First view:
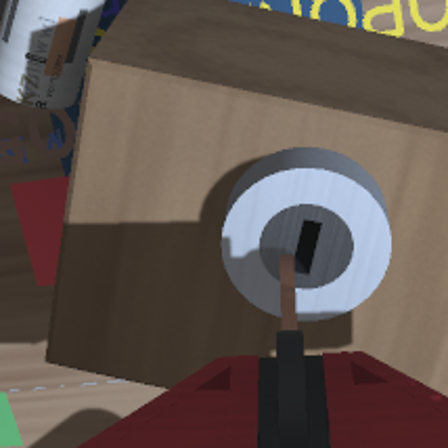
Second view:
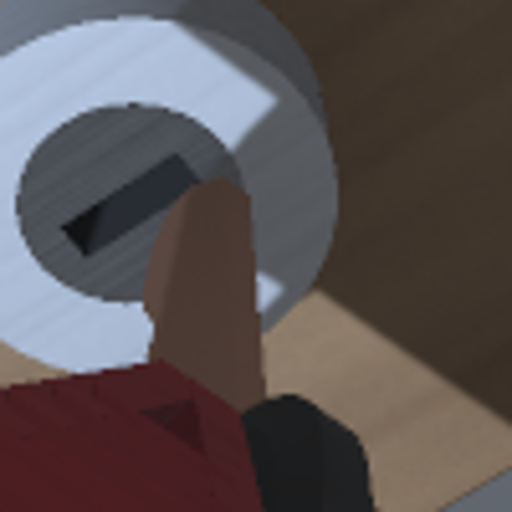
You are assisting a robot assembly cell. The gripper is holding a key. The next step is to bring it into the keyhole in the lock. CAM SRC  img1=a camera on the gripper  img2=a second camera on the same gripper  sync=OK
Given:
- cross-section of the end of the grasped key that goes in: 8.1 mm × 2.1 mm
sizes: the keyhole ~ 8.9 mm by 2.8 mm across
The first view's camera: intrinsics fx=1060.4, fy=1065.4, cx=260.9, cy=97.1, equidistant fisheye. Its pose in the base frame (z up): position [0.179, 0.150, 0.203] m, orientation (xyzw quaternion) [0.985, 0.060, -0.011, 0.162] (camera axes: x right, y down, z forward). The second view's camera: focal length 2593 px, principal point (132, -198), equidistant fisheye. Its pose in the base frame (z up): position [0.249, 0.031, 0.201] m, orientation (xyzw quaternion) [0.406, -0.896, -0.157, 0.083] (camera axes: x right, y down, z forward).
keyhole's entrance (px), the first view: (306, 247)
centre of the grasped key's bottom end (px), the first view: (286, 261)
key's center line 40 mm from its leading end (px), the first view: (293, 420)
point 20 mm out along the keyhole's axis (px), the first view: (306, 315)
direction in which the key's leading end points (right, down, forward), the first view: [0.00, -0.32, 0.95]
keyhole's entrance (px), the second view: (131, 205)
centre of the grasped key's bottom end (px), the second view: (192, 208)
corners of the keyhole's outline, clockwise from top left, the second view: (59, 226), (176, 151), (203, 183), (86, 258)
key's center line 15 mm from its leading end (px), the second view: (197, 332)
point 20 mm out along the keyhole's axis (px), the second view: (138, 384)
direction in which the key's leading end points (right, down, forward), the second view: [0.00, -0.32, 0.95]
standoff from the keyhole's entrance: 0.2 mm
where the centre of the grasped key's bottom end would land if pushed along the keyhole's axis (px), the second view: (192, 207)
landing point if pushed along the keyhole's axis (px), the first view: (286, 261)
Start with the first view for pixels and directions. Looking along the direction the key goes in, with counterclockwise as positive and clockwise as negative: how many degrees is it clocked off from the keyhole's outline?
14°
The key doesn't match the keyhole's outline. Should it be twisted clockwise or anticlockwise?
clockwise
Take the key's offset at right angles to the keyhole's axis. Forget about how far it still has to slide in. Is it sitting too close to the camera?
No
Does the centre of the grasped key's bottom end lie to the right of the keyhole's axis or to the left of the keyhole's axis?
left
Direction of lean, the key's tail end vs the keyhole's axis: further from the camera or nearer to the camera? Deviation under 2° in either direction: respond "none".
none
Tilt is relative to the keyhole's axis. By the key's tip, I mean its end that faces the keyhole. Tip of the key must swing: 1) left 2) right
2
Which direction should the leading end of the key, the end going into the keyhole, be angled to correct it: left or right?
right
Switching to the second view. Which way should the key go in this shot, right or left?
It should go left.
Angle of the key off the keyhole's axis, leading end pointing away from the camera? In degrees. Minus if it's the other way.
2
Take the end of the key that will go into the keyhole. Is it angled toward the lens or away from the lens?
Away from the lens
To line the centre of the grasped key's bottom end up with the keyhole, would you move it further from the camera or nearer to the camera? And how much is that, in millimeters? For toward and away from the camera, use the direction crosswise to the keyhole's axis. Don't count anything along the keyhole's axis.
nearer, 0.4 mm
